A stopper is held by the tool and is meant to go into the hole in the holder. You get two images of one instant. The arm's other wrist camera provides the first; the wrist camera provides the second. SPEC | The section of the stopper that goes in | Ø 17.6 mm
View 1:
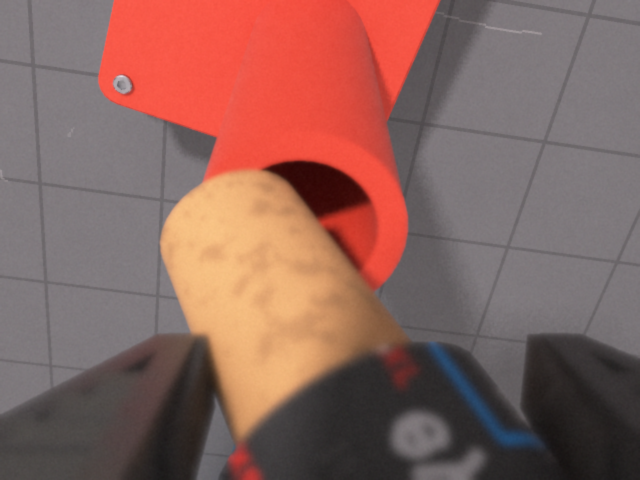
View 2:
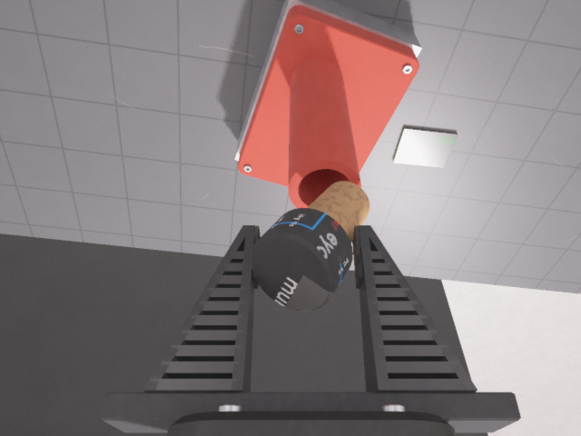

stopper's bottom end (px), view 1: (232, 231)
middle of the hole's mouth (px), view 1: (301, 230)
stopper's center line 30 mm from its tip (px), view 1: (361, 458)
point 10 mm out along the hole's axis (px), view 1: (298, 279)
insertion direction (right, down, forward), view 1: [0.00, -0.52, 0.86]
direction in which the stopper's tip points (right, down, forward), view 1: [-0.43, -0.63, 0.65]
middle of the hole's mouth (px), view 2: (324, 190)
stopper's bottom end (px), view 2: (346, 203)
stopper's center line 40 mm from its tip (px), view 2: (295, 267)
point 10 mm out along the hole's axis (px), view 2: (326, 210)
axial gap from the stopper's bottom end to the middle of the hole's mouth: 4.0 mm
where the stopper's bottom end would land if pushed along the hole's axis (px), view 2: (345, 195)
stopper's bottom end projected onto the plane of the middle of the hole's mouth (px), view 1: (236, 213)

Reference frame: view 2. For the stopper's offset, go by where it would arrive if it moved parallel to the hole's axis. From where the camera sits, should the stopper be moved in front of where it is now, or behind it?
in front

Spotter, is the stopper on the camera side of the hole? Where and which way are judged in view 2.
No

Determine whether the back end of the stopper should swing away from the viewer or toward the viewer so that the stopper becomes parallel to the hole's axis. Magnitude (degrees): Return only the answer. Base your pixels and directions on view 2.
away, 16 deg

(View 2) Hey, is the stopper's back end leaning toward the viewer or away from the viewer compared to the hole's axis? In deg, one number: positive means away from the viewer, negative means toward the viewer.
-16

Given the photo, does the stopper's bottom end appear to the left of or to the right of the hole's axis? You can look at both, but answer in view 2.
right

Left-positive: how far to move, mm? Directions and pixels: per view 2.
7.0 mm

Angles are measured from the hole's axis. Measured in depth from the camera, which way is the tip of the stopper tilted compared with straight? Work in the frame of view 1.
Toward the camera

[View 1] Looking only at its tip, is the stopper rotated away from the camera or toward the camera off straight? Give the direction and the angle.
Toward the camera, 9°
